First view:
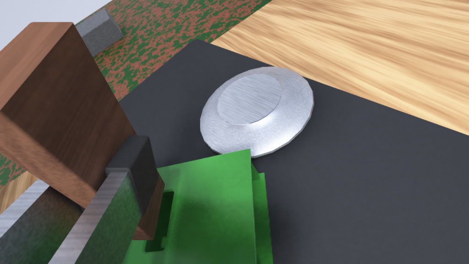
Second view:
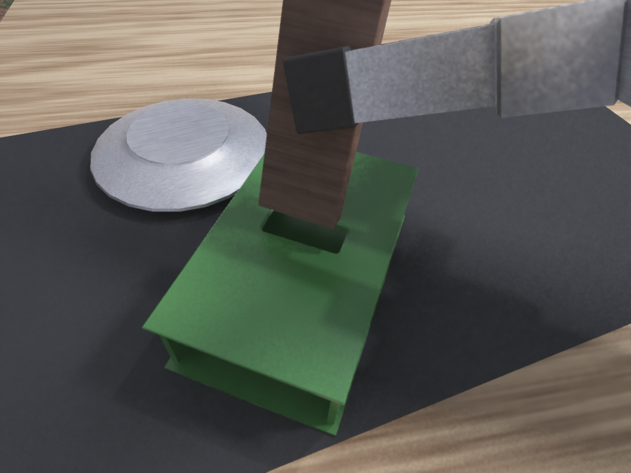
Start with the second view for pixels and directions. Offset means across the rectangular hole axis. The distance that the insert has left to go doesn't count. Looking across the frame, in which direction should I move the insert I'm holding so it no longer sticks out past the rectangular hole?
To the right.

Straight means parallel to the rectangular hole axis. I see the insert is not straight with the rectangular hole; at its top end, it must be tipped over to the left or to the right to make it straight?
It must be tipped to the left.

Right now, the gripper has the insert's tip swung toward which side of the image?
Left

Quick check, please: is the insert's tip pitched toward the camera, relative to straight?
Yes

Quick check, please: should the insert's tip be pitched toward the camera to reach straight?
No

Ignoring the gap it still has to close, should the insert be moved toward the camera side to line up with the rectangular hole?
Yes
